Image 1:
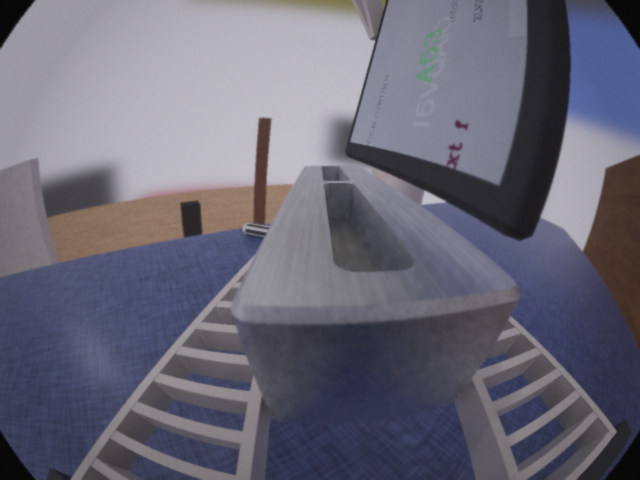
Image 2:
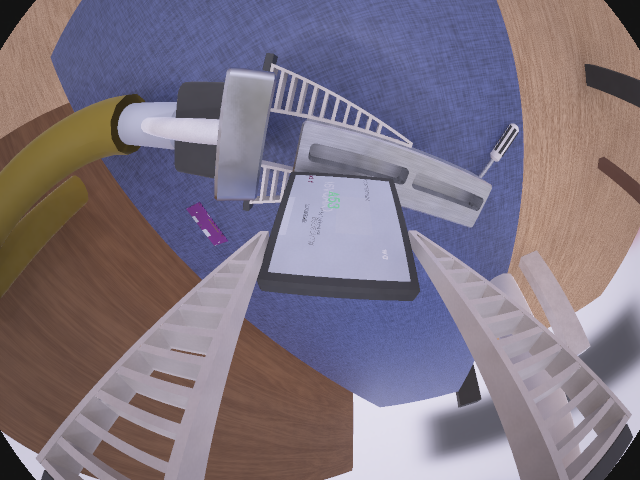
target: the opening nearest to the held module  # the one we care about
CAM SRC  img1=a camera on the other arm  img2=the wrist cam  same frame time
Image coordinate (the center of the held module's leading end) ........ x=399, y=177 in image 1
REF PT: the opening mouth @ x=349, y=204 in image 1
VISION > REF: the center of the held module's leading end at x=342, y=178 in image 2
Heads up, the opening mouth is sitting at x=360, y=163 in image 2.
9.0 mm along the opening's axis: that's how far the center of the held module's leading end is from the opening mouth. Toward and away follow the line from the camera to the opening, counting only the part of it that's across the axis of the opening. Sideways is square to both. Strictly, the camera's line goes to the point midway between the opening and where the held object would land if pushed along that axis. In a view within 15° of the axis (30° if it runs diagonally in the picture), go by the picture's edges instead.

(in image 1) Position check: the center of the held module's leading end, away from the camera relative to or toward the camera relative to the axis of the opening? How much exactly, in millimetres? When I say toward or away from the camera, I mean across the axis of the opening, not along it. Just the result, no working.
Toward, 8 mm

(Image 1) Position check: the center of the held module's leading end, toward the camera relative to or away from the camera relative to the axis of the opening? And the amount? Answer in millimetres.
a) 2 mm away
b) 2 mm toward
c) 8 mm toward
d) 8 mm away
c

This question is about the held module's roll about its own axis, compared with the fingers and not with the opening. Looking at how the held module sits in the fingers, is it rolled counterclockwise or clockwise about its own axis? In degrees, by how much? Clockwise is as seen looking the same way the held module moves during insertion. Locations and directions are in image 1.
Clockwise, 1°

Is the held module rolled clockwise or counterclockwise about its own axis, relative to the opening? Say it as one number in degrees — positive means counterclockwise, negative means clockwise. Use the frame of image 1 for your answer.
12

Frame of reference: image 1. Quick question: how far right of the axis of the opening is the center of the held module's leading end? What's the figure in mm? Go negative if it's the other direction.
12

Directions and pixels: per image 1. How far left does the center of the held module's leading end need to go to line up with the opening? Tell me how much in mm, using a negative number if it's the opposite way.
12

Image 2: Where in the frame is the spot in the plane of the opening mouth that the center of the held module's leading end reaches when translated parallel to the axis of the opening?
x=341, y=174

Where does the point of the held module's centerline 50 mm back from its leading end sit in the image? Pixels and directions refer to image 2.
x=341, y=239

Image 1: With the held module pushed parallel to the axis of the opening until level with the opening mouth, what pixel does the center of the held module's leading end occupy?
x=396, y=216

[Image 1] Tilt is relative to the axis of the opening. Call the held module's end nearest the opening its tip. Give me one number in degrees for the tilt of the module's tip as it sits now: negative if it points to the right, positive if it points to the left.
+14°

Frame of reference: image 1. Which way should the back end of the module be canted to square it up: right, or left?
It should be canted left.

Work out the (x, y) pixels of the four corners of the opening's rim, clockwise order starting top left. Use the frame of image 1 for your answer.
x=323, y=183, x=353, y=183, x=421, y=269, x=334, y=272

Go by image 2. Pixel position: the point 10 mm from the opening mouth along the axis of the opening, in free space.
x=363, y=168

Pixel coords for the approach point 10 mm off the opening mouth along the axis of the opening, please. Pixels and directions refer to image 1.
x=350, y=166

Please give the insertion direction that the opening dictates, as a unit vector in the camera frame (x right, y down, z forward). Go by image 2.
[0.02, -0.55, 0.84]

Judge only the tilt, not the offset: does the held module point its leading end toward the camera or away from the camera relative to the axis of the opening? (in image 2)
Toward

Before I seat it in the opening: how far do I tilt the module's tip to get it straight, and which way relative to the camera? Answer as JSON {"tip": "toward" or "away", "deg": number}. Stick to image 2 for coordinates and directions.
{"tip": "away", "deg": 12}
